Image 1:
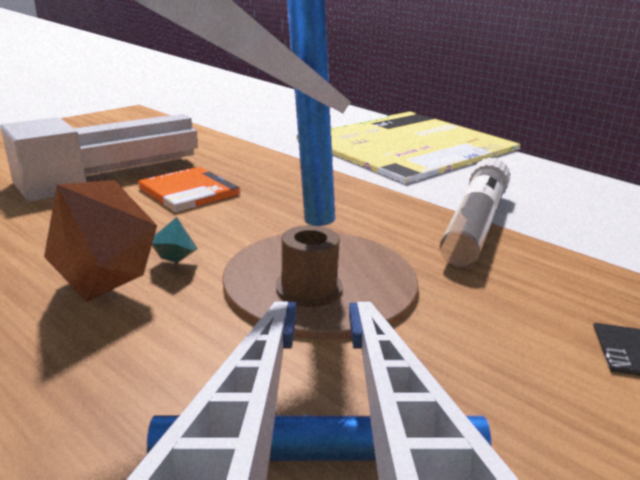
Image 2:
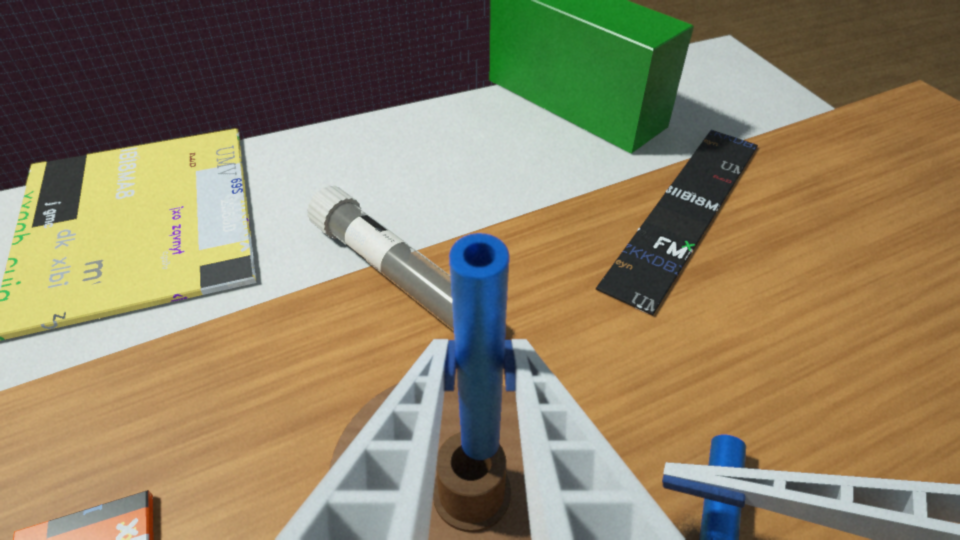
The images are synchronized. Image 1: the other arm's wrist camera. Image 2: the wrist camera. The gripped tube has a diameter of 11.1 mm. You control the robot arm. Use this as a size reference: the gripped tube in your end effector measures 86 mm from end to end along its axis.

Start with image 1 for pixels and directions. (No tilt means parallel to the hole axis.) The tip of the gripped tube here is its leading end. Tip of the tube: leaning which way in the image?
Right
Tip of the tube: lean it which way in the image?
Left
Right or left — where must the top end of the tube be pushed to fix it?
It must be pushed to the right.
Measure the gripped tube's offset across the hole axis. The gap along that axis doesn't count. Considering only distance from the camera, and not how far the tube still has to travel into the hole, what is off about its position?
It is too close to the camera
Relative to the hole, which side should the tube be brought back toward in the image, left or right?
Left
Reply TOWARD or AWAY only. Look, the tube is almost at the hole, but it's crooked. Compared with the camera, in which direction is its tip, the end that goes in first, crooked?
AWAY
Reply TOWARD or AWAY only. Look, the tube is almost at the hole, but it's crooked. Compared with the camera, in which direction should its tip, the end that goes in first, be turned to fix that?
TOWARD
